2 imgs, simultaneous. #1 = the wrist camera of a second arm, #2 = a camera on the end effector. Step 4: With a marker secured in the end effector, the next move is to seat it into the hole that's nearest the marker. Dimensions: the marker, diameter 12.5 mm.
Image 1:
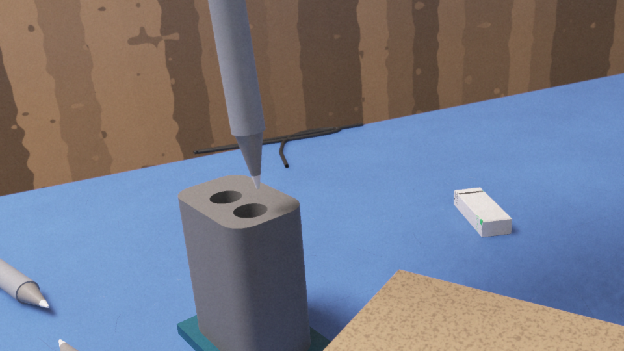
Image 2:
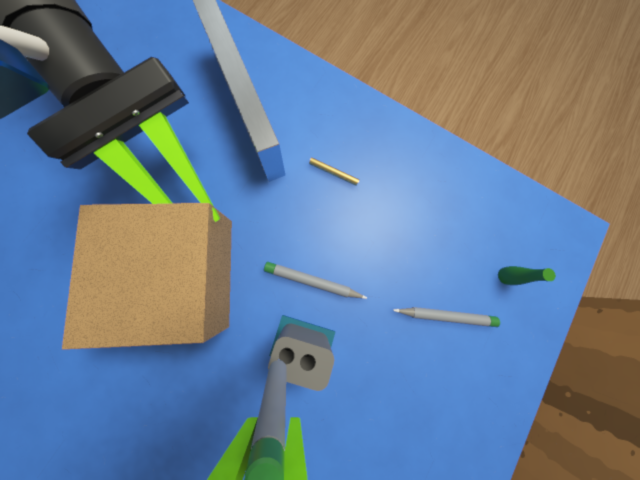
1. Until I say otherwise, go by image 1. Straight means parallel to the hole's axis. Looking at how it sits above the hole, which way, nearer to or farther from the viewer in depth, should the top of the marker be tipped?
Toward the viewer
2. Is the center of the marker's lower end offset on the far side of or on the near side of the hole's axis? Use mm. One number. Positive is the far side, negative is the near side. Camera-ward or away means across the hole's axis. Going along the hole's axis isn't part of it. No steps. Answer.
-3.7
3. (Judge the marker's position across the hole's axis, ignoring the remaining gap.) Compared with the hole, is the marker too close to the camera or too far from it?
Too close
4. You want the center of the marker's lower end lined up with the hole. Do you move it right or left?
Left
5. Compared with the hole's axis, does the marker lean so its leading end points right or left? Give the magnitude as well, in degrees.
Right, 3 degrees
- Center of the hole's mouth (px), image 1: [250, 210]
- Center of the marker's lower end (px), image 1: [258, 188]
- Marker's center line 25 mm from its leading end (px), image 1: [247, 125]
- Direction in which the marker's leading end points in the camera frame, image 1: [0.13, 0.94, 0.33]
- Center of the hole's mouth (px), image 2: [286, 355]
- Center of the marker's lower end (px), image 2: [278, 359]
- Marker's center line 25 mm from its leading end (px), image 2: [277, 370]
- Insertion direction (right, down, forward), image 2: [-0.05, 0.16, 0.99]
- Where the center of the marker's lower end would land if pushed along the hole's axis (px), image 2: [280, 355]
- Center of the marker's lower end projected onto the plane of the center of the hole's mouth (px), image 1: [260, 213]
